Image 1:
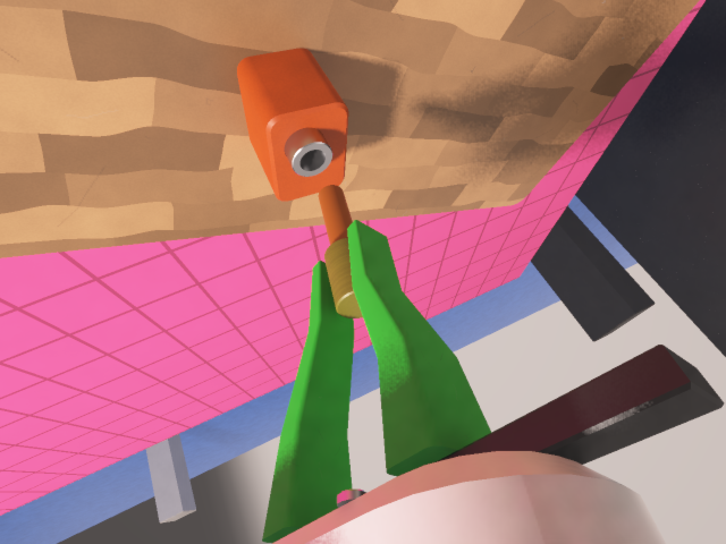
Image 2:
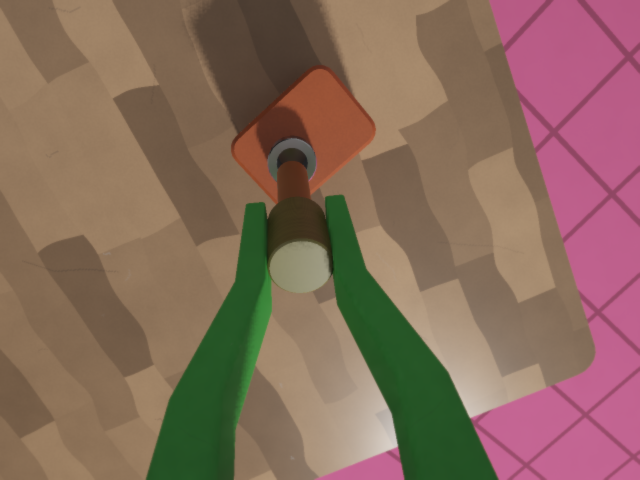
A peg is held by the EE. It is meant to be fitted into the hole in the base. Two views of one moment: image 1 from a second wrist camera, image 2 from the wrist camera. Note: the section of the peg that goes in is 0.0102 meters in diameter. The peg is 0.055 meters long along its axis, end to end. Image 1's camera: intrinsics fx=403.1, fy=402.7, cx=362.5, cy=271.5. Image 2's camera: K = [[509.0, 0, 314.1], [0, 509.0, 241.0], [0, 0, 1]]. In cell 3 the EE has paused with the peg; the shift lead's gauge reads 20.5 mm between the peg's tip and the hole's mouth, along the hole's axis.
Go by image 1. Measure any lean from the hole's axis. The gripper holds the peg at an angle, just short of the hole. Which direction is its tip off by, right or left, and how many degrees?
Right, 9 degrees
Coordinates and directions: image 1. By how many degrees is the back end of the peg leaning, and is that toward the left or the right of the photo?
9°, toward the left.
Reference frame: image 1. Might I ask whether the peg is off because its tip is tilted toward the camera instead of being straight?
No
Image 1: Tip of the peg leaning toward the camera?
No
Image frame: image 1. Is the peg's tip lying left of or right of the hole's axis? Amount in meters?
Left, 0.0002 m
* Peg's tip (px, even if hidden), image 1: [330, 194]
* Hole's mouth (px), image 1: [312, 160]
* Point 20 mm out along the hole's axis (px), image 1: [331, 194]
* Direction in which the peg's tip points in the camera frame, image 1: [-0.23, -0.76, 0.61]
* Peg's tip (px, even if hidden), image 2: [292, 174]
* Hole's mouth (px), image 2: [292, 163]
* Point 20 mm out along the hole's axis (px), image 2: [292, 172]
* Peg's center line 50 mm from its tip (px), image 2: [300, 257]
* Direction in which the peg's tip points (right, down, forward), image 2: [-0.08, -0.53, 0.85]
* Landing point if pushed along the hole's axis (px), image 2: [292, 165]
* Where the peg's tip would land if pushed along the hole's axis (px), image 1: [312, 160]
